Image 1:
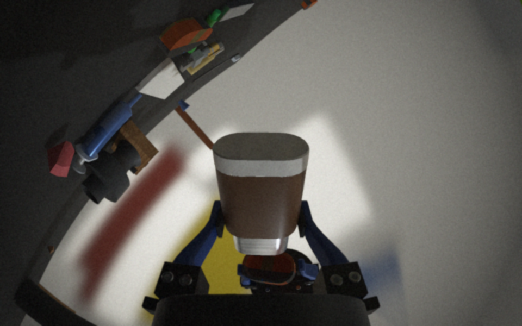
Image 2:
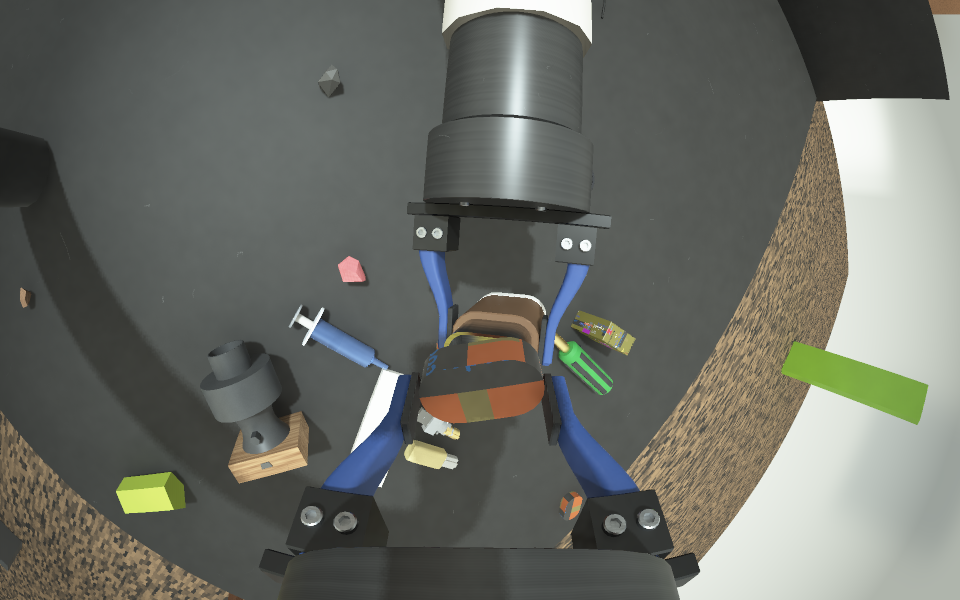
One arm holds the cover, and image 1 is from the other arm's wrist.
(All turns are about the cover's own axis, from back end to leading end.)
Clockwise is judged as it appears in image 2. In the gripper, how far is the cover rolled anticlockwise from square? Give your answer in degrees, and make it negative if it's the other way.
12
